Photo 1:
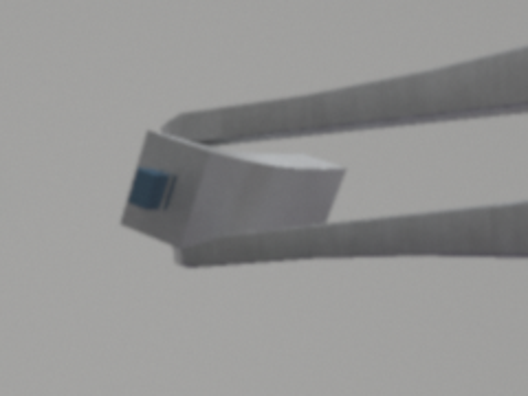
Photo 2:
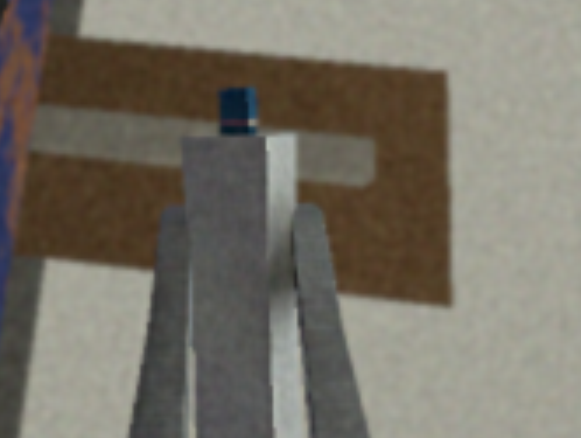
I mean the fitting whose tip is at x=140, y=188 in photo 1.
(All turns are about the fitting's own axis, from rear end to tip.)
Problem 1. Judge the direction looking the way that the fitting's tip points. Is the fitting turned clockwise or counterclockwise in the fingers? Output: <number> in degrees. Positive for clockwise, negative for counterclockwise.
-26.4
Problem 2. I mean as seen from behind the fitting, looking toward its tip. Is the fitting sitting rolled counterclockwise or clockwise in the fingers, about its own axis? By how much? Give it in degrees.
counterclockwise, 26.4 deg
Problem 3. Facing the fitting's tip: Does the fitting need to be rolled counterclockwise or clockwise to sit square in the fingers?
counterclockwise
